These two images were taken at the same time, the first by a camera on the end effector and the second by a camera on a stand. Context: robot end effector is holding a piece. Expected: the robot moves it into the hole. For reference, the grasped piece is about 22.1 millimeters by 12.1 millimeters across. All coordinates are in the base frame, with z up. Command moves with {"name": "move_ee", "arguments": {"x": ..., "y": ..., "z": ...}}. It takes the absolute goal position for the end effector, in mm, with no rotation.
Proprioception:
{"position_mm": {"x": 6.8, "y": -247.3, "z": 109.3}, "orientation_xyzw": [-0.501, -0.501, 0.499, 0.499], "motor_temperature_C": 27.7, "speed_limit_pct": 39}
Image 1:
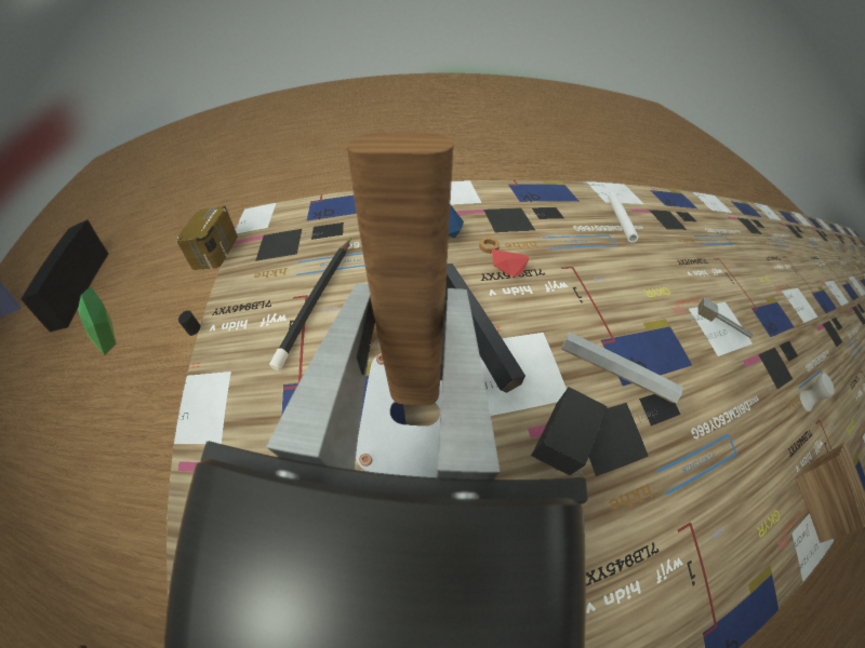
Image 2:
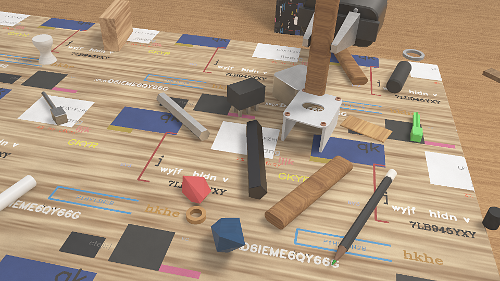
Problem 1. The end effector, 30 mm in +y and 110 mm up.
{"name": "move_ee", "arguments": {"x": 6.8, "y": -217.3, "z": 219.3}}
